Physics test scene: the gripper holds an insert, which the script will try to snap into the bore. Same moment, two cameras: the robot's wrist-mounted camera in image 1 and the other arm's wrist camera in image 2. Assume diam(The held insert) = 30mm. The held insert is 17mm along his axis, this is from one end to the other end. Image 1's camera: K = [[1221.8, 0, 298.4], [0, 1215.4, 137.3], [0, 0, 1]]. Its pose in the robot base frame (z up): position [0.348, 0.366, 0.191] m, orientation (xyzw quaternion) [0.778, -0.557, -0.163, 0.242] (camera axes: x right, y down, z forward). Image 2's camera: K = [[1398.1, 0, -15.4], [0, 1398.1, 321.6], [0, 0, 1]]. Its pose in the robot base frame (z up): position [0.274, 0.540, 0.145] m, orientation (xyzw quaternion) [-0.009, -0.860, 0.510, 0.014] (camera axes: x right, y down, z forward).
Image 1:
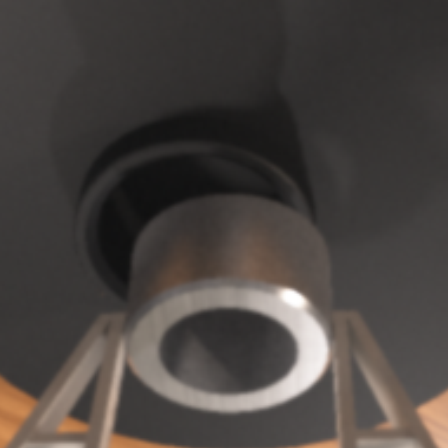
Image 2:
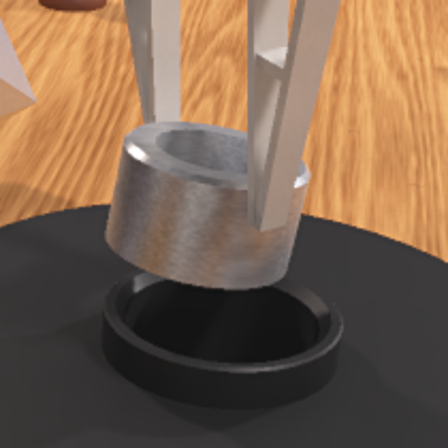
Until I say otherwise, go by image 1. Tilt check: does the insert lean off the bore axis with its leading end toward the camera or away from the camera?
Toward

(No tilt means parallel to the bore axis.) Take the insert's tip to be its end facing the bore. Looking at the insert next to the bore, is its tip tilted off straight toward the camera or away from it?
Its tip is tilted off toward the camera.

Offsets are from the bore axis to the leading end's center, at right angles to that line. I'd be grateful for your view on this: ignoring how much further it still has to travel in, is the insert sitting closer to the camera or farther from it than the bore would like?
closer

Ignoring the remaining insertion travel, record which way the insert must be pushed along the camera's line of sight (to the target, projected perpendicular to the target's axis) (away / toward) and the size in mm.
Away, 3.0 mm
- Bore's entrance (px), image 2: [222, 309]
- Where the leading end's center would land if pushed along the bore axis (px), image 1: [233, 229]
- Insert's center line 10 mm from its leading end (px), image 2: [208, 192]
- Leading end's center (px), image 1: [231, 263]
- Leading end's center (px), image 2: [195, 249]
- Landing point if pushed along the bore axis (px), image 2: [191, 295]
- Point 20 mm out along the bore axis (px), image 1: [187, 327]
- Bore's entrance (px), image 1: [195, 242]
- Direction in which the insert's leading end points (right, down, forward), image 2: [-0.14, 0.89, 0.43]

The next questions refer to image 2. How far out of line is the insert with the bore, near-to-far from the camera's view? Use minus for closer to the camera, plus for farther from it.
+4.0 mm

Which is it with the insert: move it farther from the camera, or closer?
Move it closer to the camera, 4.0 mm.
